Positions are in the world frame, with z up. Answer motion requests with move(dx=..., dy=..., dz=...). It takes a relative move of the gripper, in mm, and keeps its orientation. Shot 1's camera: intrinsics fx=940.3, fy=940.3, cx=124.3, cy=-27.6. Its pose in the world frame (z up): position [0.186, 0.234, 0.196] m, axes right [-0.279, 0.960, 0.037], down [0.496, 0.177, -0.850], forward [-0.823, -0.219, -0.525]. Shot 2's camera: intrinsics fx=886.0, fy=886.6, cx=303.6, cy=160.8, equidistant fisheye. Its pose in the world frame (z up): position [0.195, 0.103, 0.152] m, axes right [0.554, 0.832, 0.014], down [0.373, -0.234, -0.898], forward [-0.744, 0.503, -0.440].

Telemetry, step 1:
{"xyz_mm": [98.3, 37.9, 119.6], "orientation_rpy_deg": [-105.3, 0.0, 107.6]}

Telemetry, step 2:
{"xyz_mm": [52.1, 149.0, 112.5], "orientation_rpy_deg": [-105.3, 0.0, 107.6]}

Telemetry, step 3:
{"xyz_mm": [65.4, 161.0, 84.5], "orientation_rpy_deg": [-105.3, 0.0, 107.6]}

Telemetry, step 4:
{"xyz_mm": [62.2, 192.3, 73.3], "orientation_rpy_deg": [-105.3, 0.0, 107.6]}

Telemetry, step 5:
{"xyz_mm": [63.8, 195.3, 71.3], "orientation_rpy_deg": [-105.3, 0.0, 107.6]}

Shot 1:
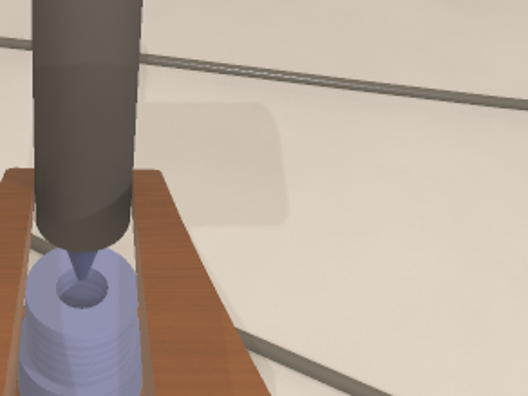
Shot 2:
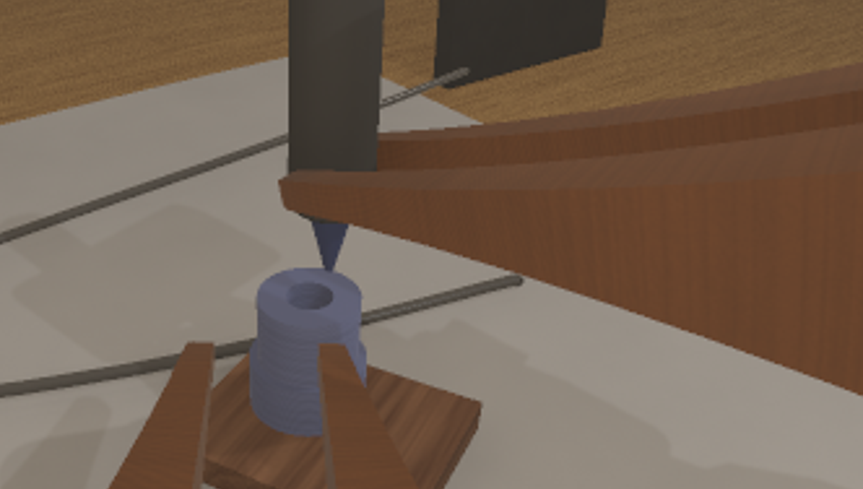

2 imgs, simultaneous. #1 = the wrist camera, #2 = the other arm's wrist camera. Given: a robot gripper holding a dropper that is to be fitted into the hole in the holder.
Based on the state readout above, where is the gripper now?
[63.8, 195.3, 71.3]
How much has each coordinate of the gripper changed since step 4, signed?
[1.6, 3.0, -2.0]
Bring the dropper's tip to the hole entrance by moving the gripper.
move(dx=-5.0, dy=-1.5, dz=-9.3)
